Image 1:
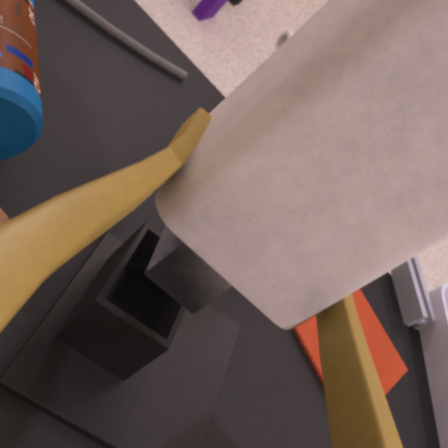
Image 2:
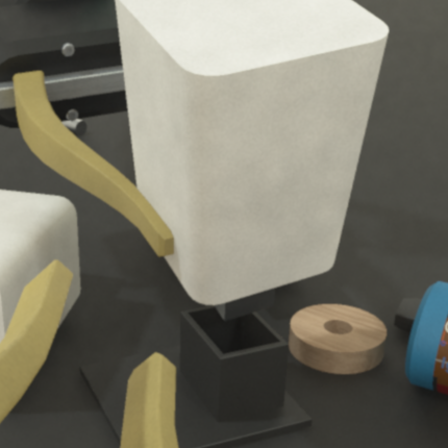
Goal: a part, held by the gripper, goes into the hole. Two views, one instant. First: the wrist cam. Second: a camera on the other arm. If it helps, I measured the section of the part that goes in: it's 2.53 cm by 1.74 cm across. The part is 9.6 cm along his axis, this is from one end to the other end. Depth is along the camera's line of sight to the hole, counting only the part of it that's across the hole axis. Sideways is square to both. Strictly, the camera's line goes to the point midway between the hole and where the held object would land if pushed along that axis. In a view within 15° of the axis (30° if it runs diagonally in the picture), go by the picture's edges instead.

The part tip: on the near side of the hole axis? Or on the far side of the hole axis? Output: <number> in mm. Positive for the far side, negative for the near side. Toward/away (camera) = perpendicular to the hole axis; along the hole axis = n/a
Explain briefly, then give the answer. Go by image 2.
Image 2: leading end at (231, 290), hole at (232, 326)
Image 1: leading end at (177, 266), hole at (156, 280)
Let g be the gap along the axis, d the offset away from image 2's camera, and s the offset to the right in image 2
s ≈ -0.9 mm
In image 2 it looks 11.8 mm out along the axis: 0.86 g + 0.5 d = 11.8
In image 1 it looks 6.6 mm out along the axis: 0.65 g - 0.75 d + 0.12 s = 6.6
Solving: g = 12.6 mm, d = 2.0 mm
Answer: 2.0

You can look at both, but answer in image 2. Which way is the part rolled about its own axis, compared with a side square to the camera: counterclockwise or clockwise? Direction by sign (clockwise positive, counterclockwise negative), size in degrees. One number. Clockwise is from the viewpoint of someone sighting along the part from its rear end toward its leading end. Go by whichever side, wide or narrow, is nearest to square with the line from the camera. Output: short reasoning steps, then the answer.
Across its leading end, its midline runs from (208, 297) to (254, 283)
Square to the camera, that would run from (206, 289) to (256, 291)
So it's rolled about 28° counterclockwise
Answer: -28

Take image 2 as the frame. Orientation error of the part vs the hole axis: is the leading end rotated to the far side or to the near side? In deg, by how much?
far side, 15°

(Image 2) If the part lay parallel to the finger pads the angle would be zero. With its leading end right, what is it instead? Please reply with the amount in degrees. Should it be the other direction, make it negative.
4

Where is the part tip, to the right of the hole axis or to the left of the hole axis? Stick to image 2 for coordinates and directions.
left
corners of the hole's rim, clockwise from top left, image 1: (148, 228), (199, 266), (166, 339), (104, 298)
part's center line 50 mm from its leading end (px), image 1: (316, 159)
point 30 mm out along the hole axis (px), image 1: (217, 230)
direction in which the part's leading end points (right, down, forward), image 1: [-0.77, 0.60, 0.23]
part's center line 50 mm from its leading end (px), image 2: (237, 162)
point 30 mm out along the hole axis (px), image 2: (236, 244)
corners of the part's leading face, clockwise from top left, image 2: (193, 275), (238, 262), (271, 306), (224, 321)
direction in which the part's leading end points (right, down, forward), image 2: [0.03, 0.75, 0.67]
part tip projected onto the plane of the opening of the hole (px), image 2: (230, 323)
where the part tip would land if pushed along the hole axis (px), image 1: (153, 285)
